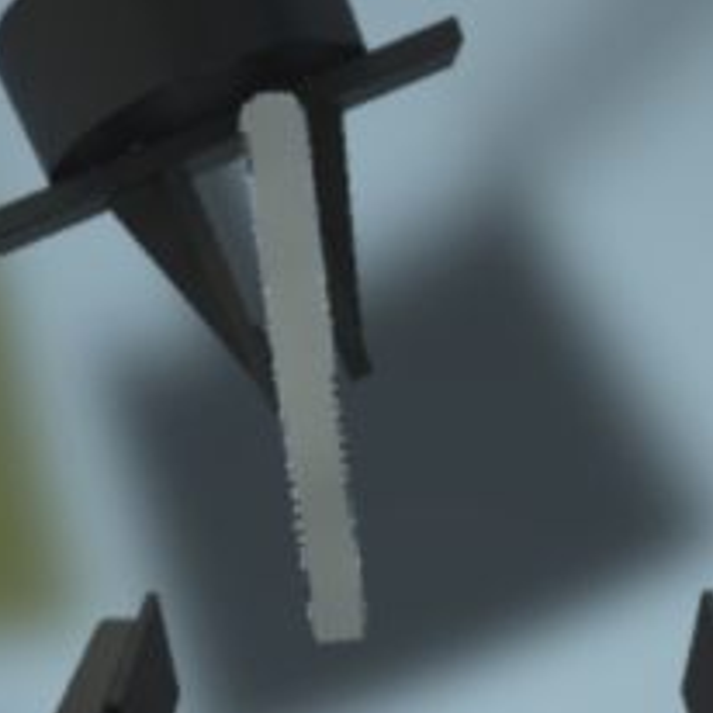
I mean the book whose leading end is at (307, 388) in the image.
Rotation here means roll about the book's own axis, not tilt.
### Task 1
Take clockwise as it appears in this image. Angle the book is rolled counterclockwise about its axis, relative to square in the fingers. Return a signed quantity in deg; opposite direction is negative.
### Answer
-16
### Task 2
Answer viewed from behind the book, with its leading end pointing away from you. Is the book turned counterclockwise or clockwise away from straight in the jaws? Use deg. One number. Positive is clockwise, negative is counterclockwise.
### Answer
-16
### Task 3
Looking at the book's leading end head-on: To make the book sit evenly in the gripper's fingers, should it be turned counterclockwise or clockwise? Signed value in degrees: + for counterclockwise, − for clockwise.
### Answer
16
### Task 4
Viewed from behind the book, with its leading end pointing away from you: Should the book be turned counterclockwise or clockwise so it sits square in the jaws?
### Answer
Clockwise
